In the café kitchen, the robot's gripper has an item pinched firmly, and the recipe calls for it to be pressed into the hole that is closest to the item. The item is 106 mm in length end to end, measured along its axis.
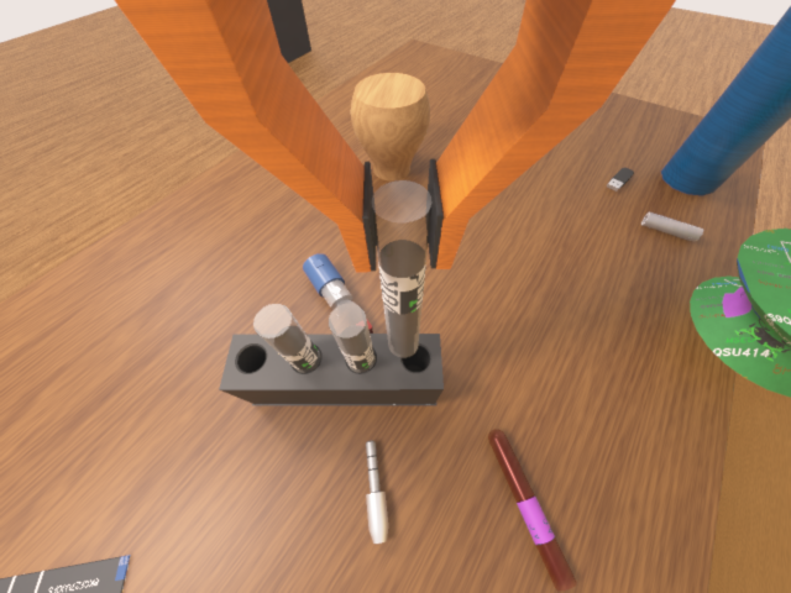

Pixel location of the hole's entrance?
(416, 357)
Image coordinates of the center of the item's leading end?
(403, 343)
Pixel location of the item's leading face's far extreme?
(404, 331)
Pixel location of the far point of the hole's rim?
(417, 344)
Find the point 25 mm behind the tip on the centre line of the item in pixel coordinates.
(403, 324)
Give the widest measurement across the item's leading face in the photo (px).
27
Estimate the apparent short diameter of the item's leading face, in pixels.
25
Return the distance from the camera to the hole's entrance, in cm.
19.9 cm
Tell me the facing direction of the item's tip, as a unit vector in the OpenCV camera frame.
[0.03, 0.51, 0.86]
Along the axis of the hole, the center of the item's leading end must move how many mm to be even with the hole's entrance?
Unclear at this size: roughly 15 to 35 mm. A closer look would help.
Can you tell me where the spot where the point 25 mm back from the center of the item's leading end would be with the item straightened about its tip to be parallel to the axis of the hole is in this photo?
(403, 327)
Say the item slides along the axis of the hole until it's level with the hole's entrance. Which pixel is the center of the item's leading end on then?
(402, 353)
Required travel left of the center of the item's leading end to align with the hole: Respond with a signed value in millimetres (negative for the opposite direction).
-8.4
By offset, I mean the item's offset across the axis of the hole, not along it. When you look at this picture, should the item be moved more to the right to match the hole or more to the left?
right
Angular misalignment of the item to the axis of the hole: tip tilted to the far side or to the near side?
near side
